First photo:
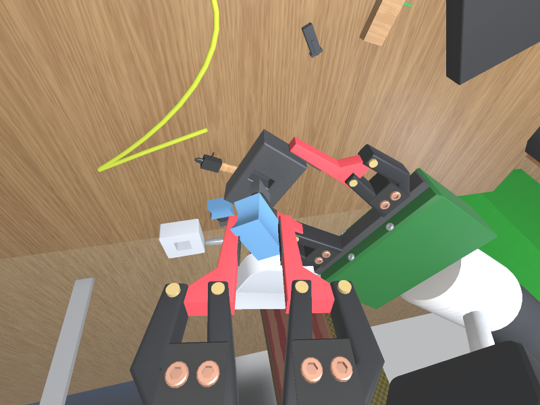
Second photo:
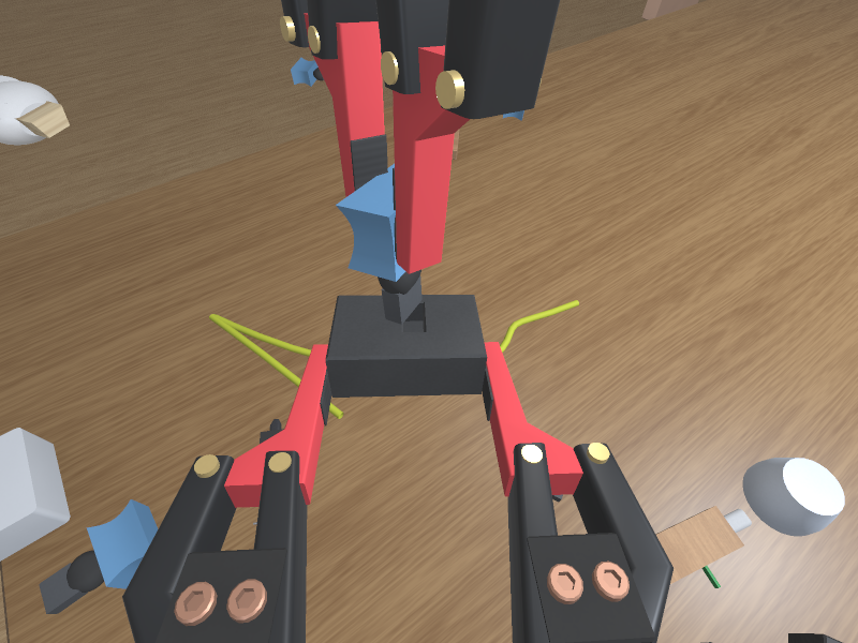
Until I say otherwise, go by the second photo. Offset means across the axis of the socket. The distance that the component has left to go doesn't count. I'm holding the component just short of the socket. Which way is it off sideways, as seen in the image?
Left.
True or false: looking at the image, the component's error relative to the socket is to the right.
False
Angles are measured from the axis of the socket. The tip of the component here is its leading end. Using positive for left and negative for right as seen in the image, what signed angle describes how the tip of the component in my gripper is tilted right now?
-4°
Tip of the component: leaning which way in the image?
Right
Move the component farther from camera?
Yes
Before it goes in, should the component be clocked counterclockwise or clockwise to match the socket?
counterclockwise
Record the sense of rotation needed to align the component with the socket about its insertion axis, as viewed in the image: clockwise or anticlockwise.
anticlockwise
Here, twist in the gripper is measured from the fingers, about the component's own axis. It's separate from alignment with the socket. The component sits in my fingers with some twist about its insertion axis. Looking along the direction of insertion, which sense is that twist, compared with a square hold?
Counterclockwise
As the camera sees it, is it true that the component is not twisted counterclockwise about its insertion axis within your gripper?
No
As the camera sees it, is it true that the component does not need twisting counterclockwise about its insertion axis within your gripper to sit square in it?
Yes
